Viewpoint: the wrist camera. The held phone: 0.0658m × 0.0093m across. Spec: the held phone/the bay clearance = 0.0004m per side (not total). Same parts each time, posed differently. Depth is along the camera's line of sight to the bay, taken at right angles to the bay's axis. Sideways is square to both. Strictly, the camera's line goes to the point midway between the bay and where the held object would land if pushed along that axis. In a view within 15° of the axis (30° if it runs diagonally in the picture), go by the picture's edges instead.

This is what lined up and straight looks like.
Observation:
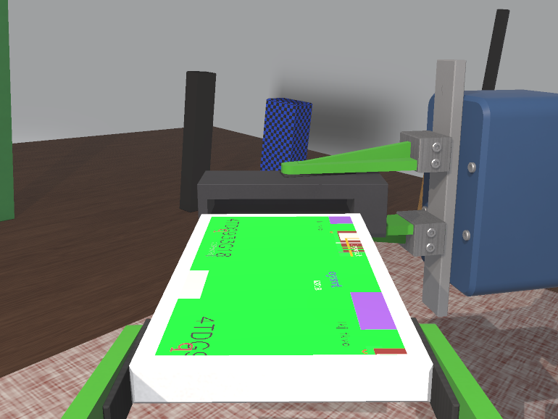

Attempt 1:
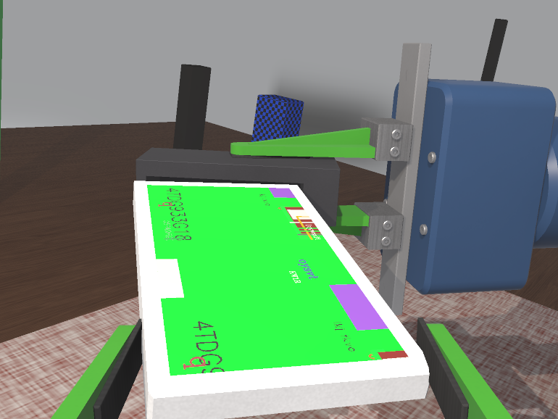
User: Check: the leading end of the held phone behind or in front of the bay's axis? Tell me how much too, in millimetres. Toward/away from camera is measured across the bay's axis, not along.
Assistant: 1.6 mm in front

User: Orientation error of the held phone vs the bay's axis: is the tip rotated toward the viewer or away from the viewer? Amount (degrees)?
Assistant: 3 deg toward

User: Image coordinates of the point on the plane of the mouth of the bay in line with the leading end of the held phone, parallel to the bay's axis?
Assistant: (220, 185)
